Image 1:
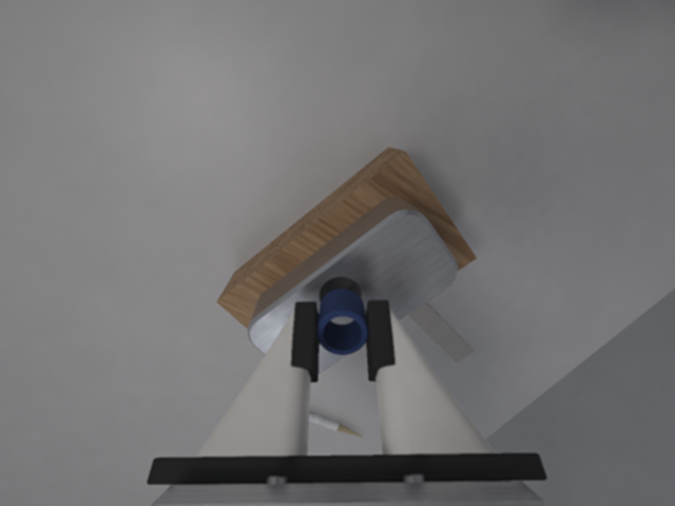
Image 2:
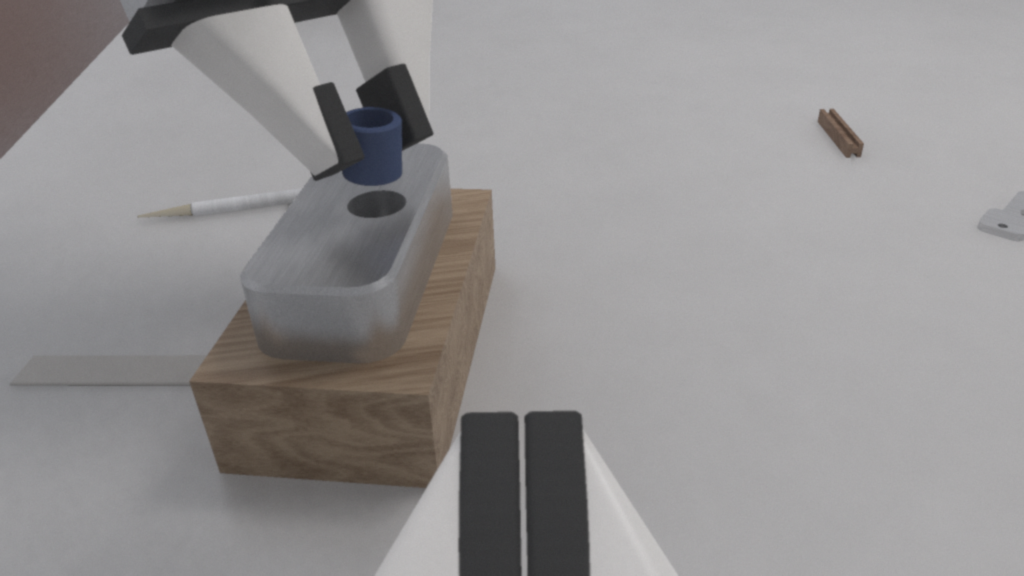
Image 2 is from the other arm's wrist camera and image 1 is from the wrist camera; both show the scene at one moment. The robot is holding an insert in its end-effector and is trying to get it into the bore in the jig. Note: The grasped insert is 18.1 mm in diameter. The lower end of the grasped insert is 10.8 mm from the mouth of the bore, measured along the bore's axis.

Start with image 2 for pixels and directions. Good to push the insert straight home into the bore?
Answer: Not yet. Tilt the insert's back end 4.9 deg left, pivoting on its leading end. Then slide it straight in.
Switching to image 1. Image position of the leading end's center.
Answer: (342, 309)
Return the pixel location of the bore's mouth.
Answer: (340, 295)
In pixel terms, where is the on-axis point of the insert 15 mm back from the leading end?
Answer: (342, 330)
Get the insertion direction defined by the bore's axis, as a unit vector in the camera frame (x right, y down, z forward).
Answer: [-0.05, -0.38, 0.92]
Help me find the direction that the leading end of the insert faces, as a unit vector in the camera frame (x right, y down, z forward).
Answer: [0.00, -0.31, 0.95]
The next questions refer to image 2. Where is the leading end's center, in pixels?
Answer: (372, 172)
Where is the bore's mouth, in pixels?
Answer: (376, 203)
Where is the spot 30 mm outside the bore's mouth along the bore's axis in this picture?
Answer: (363, 112)
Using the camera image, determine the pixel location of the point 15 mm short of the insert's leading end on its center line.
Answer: (370, 126)
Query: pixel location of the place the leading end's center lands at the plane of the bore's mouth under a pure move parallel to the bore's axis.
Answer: (376, 203)
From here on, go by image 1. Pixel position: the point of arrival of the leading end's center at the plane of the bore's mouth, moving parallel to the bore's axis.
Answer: (340, 295)
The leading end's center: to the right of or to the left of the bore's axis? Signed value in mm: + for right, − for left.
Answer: 0.0
